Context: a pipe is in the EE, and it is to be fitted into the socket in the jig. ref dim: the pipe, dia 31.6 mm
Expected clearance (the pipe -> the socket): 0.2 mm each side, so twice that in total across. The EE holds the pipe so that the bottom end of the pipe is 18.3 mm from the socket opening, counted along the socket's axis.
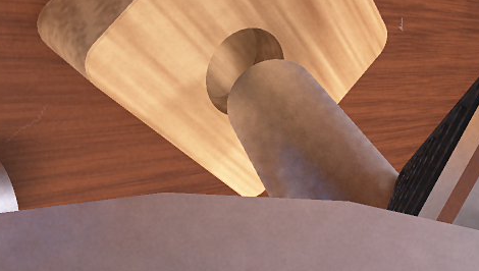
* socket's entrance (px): (247, 73)
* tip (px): (275, 105)
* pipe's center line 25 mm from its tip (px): (299, 140)
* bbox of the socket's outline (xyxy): [206, 28, 284, 116]
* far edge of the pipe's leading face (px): (308, 130)
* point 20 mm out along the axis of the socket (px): (283, 97)
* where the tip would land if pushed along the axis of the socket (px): (242, 83)
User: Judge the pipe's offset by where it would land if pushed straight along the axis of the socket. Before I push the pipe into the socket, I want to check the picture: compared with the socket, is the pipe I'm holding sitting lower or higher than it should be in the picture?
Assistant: lower
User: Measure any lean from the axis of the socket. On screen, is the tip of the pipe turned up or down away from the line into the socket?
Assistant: up
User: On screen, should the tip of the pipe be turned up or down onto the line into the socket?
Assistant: down
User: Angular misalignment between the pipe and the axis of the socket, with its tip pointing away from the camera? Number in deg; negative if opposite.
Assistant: 18.4
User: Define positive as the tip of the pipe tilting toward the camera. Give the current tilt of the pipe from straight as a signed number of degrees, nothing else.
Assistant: -18.4
